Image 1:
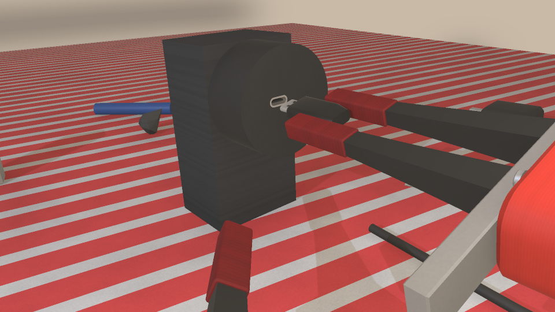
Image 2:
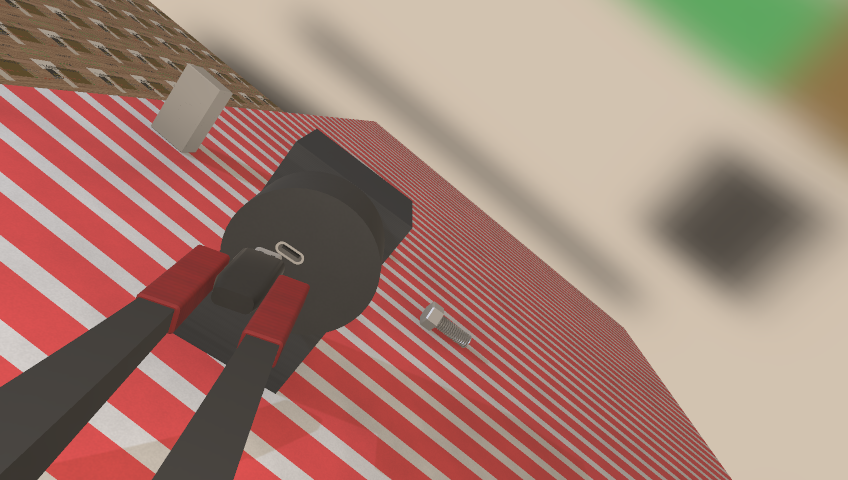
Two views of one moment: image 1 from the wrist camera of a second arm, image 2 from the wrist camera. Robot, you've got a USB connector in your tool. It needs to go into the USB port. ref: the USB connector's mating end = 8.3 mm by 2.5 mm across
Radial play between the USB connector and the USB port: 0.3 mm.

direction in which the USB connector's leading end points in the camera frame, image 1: [-0.64, -0.26, 0.72]
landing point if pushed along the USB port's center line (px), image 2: [278, 240]
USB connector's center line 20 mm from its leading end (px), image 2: [247, 281]
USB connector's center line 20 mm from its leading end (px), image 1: [319, 113]
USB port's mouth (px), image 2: [289, 253]
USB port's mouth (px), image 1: [278, 101]
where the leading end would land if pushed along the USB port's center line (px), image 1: [269, 100]
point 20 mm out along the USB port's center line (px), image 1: [309, 109]
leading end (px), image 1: [286, 105]
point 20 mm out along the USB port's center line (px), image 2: [273, 277]
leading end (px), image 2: [269, 253]
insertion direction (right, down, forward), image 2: [-0.03, -0.34, 0.94]
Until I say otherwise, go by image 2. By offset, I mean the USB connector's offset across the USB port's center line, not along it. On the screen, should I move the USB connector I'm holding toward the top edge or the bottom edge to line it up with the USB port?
bottom
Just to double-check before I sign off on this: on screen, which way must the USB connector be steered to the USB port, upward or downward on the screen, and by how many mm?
Downward, 4.3 mm
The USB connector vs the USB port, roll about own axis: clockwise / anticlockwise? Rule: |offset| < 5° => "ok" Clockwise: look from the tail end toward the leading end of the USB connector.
anticlockwise
